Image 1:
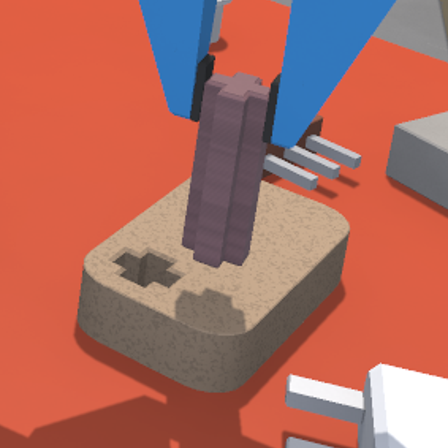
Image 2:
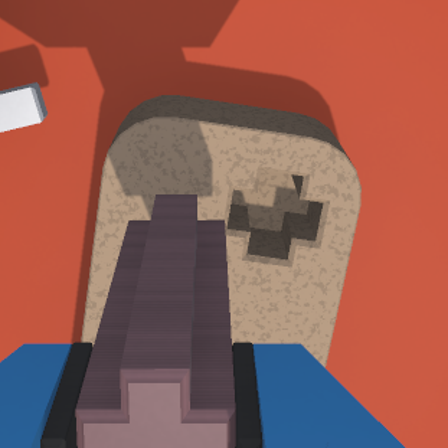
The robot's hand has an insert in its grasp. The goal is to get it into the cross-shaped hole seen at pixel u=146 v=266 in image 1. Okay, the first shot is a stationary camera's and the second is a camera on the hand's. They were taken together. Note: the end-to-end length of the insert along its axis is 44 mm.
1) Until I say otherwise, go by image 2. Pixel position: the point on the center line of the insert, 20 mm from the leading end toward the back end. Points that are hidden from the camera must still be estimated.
(170, 305)

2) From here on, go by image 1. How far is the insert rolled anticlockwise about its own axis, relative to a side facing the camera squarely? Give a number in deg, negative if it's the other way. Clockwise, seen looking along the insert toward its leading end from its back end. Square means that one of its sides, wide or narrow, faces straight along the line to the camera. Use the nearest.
-13

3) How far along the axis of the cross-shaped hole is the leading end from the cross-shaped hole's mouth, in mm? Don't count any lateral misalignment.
11.2 mm

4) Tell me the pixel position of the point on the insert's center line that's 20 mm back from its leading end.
(226, 178)

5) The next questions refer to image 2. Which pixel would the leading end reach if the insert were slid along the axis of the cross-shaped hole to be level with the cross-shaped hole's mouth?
(180, 208)

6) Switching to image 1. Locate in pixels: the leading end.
(214, 252)

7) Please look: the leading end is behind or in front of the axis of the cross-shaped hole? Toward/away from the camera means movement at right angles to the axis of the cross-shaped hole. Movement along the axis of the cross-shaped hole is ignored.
in front

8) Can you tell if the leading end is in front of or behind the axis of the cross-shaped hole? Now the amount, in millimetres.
in front, 5.6 mm

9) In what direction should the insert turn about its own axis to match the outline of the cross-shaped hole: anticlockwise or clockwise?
clockwise

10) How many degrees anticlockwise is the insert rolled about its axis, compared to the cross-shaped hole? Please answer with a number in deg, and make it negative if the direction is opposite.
9

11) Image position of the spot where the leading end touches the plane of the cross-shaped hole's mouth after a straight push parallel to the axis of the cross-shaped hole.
(208, 293)

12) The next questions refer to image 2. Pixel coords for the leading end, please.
(177, 236)

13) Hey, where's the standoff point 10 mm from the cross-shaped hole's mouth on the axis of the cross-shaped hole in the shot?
(281, 243)

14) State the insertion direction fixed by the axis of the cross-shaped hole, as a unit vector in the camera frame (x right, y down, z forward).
[0.00, -0.23, 0.97]

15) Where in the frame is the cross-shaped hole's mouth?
(275, 217)

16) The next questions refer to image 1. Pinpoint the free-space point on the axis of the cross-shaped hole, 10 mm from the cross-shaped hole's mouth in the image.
(151, 231)
